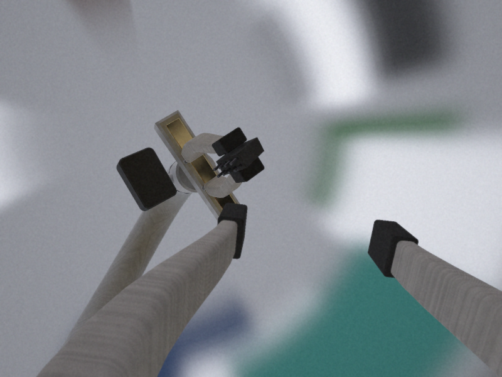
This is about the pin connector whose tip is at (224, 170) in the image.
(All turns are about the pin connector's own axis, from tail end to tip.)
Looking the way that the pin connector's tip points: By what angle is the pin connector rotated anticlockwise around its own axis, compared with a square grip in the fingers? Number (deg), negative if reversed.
6
